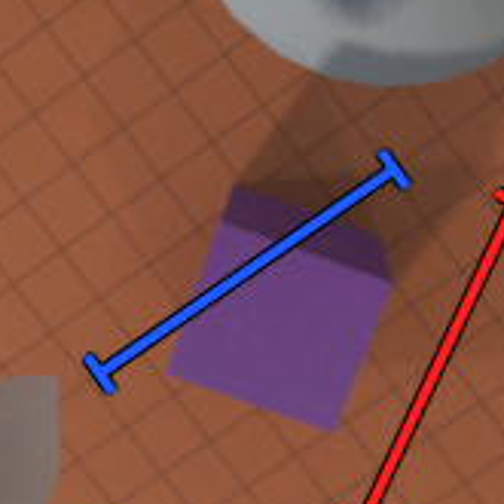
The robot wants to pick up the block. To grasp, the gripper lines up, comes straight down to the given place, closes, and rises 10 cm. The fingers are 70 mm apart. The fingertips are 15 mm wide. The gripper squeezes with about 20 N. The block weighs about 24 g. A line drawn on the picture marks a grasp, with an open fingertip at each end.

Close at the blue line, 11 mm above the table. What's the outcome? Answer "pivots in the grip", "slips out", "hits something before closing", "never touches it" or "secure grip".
secure grip
